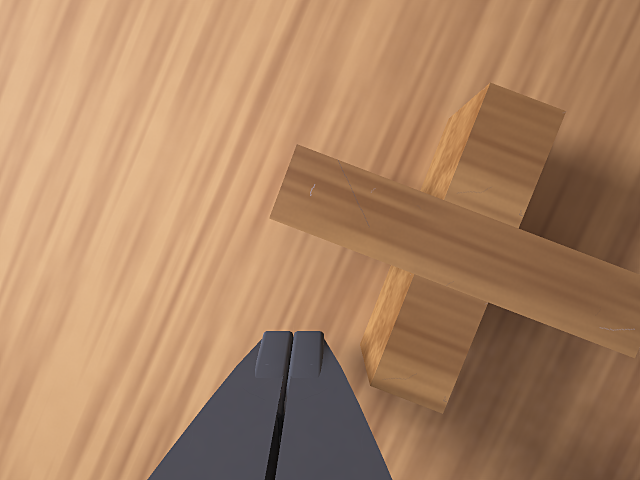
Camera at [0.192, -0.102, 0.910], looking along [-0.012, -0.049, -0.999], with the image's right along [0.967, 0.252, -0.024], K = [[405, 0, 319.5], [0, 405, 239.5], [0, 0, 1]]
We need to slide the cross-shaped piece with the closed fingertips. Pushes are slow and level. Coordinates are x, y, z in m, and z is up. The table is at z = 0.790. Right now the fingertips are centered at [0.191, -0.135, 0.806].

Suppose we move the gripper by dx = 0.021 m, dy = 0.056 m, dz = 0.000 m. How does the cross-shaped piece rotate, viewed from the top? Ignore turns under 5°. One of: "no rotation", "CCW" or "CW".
CW

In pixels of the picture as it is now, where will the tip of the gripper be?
[428, 155]

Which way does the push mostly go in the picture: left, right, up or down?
up

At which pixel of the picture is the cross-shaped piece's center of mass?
[446, 247]

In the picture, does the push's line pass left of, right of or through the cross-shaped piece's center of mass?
Left of it
